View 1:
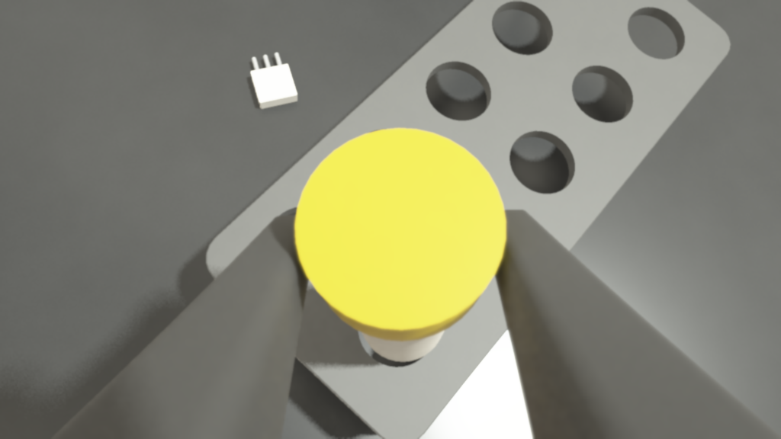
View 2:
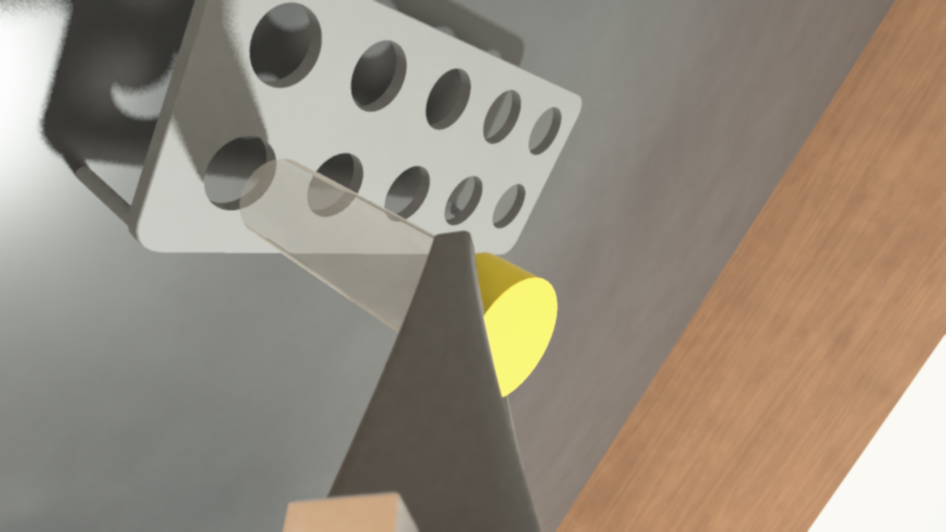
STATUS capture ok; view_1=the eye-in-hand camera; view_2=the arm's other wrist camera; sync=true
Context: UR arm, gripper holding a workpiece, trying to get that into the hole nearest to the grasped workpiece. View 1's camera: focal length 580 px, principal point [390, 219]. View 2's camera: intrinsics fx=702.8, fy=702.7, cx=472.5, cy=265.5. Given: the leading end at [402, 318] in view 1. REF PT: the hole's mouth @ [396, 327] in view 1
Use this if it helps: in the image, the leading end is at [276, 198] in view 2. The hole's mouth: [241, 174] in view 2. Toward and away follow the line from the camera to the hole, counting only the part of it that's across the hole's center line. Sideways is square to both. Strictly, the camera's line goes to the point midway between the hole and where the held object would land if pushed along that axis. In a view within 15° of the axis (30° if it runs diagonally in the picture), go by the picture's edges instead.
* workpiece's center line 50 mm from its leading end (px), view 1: [401, 285]
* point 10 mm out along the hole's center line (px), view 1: [401, 322]
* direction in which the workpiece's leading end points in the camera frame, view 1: [0.02, 0.31, 0.95]
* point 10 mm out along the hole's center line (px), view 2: [260, 188]
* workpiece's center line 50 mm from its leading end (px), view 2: [383, 263]
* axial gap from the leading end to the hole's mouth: 18.4 mm
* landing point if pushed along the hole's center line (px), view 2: [240, 171]
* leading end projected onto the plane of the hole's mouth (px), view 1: [393, 326]
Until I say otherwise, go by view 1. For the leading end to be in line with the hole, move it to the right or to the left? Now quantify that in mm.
right, 1.1 mm
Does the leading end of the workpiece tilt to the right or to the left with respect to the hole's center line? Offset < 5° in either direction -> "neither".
right
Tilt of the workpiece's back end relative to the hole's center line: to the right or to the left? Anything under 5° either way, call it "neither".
left
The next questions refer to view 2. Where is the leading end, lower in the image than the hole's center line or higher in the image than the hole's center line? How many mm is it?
higher, 0.5 mm
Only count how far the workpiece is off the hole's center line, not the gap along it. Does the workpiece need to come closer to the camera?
No.
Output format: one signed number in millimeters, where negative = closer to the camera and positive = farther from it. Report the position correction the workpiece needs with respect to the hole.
1.0
